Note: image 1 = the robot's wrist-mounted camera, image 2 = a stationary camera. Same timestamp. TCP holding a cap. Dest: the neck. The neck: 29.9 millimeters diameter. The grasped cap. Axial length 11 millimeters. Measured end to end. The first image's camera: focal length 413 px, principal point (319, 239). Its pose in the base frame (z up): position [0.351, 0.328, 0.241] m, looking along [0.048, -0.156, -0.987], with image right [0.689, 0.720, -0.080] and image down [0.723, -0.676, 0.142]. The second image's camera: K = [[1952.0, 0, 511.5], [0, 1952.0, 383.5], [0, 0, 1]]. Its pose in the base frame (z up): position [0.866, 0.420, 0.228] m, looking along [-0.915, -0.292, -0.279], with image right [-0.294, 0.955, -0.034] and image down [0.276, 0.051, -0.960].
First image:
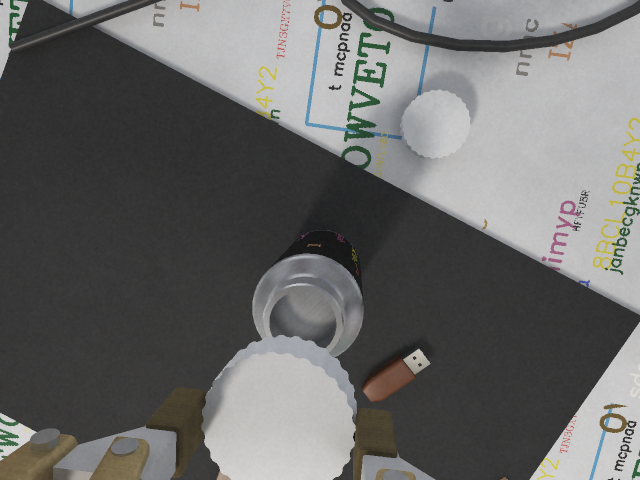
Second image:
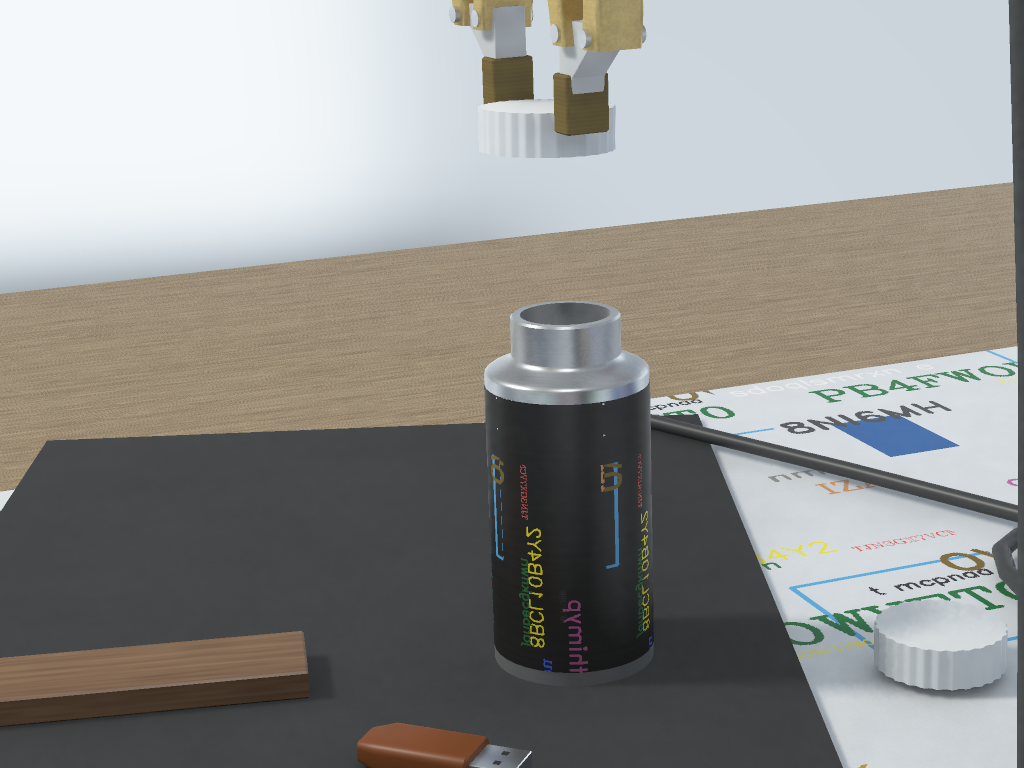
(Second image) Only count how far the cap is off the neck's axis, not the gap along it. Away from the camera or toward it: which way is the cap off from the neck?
toward
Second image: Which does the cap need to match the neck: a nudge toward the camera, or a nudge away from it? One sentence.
It needs a nudge away from the camera.
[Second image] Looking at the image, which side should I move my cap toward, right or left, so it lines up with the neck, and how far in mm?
Right, 3.5 mm
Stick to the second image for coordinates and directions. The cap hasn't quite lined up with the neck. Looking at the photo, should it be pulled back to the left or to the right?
It should be pulled back to the right.
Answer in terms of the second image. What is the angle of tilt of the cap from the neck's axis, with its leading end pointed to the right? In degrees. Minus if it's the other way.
-1
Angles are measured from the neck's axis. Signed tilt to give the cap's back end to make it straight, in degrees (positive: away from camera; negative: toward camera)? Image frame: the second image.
-2°
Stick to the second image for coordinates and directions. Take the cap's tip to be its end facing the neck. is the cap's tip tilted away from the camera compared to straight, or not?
no
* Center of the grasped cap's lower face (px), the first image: (285, 403)
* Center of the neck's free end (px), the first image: (302, 323)
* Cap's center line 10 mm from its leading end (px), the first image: (278, 424)
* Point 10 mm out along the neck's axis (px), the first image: (299, 334)
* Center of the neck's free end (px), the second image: (565, 313)
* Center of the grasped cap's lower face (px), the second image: (547, 149)
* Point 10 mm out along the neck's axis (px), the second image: (564, 277)
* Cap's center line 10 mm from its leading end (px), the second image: (546, 110)
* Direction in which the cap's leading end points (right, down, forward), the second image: [0.01, 0.97, 0.24]
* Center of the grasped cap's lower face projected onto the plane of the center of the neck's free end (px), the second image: (552, 317)
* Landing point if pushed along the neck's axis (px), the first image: (305, 336)
